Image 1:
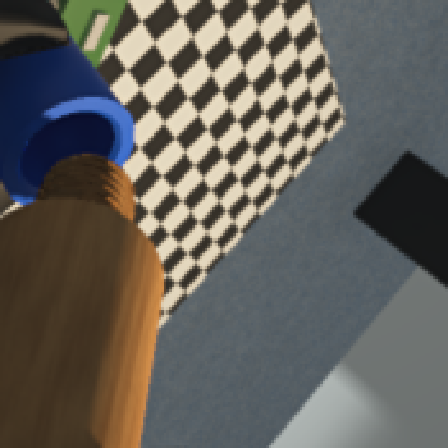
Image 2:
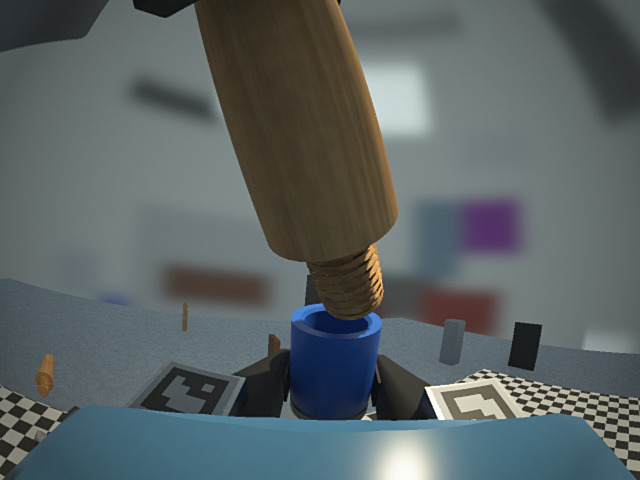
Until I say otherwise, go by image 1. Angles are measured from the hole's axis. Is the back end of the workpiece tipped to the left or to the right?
left
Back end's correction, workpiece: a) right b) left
a
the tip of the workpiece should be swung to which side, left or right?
left
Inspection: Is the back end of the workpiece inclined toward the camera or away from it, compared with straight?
The back end is inclined 28° toward the camera.
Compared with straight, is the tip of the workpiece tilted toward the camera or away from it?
The tip is tilted 28° away from the camera.
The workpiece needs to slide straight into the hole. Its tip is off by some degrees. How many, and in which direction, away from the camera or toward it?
28 degrees, away from the camera.
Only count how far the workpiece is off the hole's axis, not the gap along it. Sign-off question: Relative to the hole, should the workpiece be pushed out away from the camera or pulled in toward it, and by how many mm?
In toward the camera, 4 mm
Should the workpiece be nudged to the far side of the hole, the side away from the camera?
No
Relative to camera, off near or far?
Far
